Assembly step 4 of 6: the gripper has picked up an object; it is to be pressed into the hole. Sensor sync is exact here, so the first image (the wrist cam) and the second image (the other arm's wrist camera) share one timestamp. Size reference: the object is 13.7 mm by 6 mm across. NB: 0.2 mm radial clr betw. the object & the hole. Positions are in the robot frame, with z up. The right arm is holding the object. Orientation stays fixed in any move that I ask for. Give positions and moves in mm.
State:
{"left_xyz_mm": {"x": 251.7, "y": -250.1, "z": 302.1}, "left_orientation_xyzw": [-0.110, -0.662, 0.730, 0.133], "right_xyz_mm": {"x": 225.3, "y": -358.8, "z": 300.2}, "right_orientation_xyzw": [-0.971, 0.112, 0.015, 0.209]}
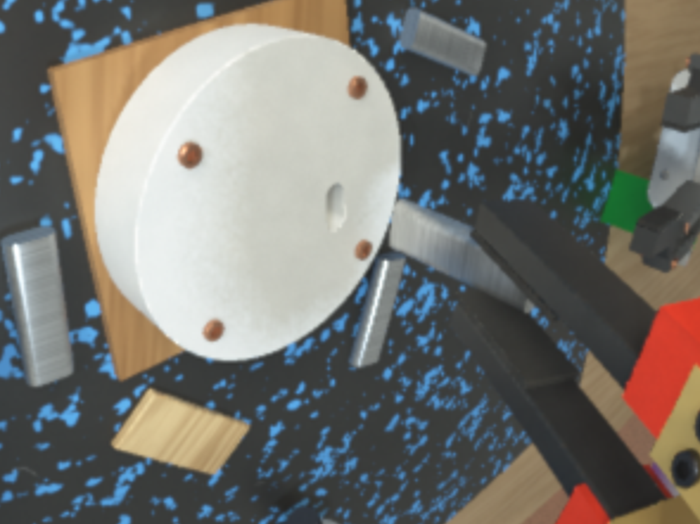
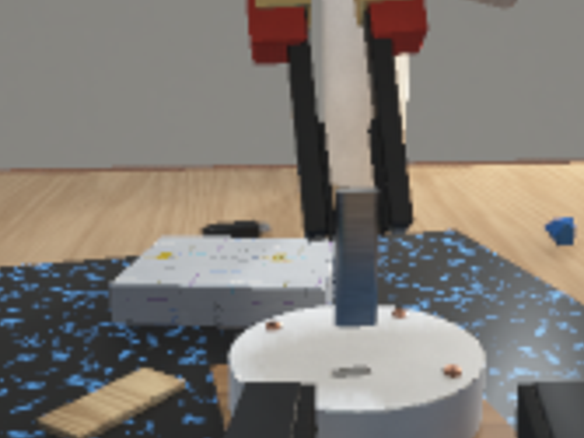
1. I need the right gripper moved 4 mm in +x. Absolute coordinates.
{"x": 229.3, "y": -358.8, "z": 300.2}
